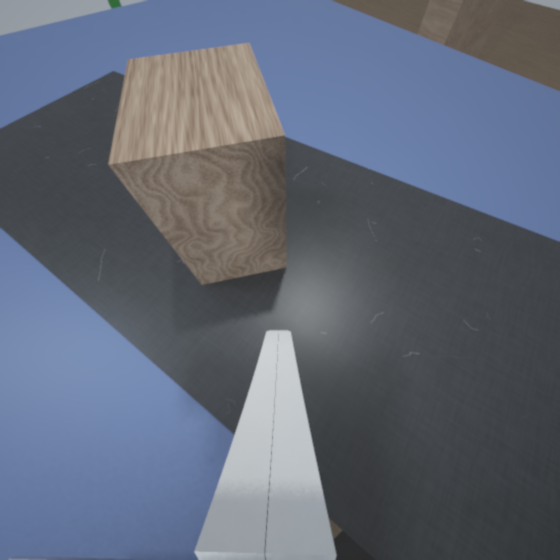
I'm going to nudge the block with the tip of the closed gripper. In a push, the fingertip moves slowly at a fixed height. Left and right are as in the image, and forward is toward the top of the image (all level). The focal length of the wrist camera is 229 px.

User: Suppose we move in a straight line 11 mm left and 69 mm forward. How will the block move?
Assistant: It slides, and turns counterclockwise by about 10° (seen from above).

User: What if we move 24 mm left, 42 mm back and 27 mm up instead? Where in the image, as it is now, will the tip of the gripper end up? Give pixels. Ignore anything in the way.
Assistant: (212, 424)

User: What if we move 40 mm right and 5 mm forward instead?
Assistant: (347, 323)
